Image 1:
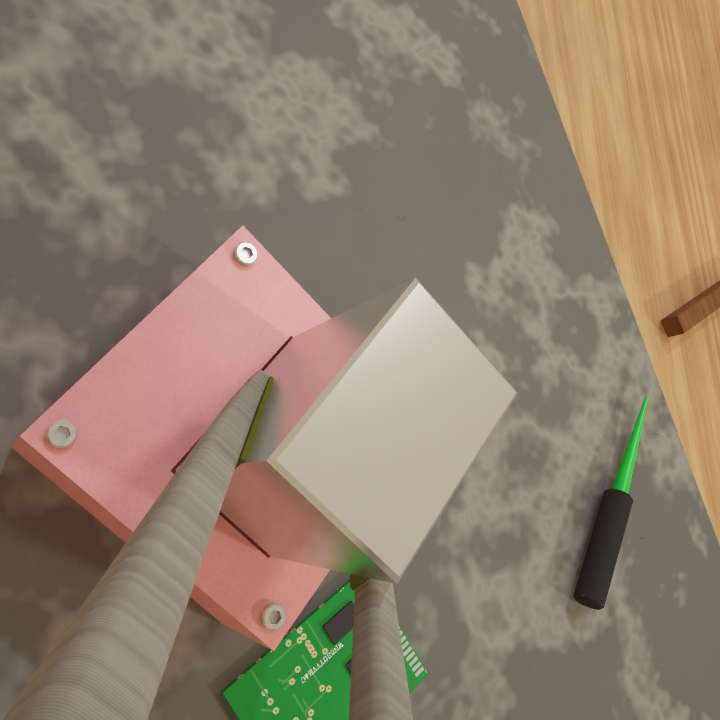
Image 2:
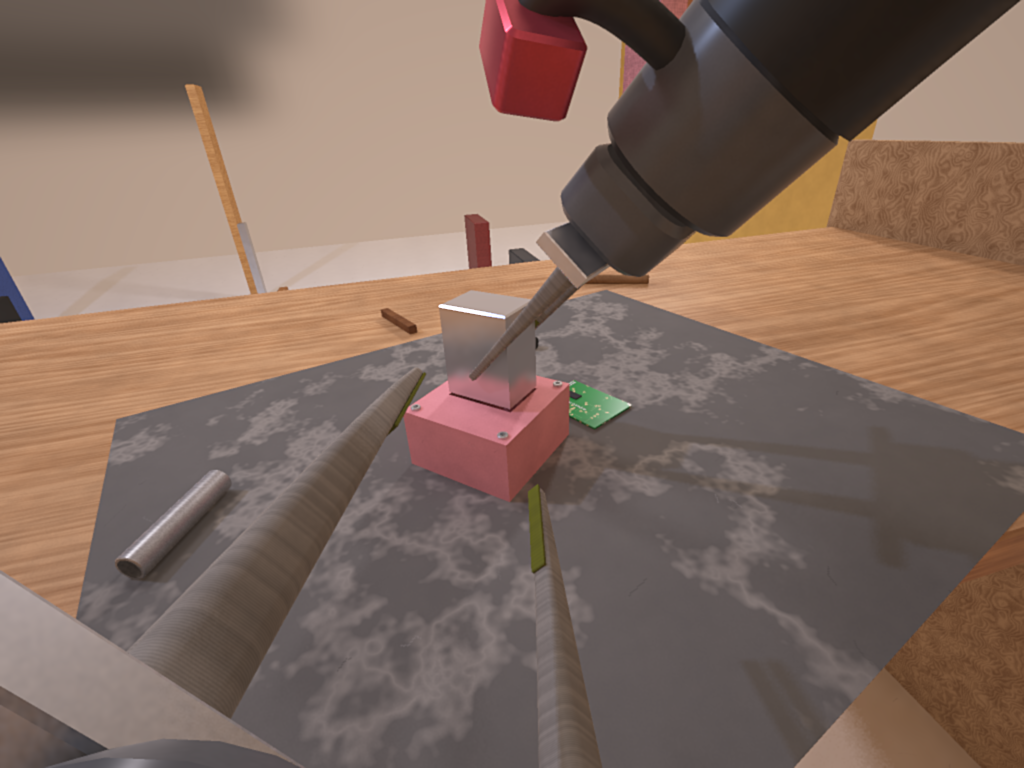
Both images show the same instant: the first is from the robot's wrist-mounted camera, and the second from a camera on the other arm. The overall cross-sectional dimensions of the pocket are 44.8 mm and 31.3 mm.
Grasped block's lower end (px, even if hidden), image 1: (281, 442)
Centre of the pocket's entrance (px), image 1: (280, 442)
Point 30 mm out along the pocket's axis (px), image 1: (337, 433)
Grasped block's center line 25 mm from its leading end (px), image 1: (328, 435)
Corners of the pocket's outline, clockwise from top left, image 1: (291, 335), (372, 419), (268, 558), (170, 470)
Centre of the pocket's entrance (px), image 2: (493, 391)
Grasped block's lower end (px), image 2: (493, 390)
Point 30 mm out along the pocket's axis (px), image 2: (489, 346)
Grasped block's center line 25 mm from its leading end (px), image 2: (490, 352)
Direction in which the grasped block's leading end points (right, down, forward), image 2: [0.05, 0.88, 0.48]
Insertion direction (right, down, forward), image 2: [0.05, 0.88, 0.48]
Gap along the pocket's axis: 0.11 cm
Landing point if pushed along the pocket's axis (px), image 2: (493, 391)
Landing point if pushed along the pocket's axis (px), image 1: (280, 442)
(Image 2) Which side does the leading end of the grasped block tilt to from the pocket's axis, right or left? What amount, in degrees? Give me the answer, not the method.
0 degrees
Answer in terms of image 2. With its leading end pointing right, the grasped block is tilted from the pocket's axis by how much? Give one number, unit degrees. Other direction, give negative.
0
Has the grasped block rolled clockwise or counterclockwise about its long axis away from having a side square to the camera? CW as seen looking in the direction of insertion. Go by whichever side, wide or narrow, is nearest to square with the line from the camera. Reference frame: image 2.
Clockwise
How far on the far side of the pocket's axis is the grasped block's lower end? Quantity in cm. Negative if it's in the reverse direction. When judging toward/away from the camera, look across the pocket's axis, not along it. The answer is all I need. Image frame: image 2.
-0.01
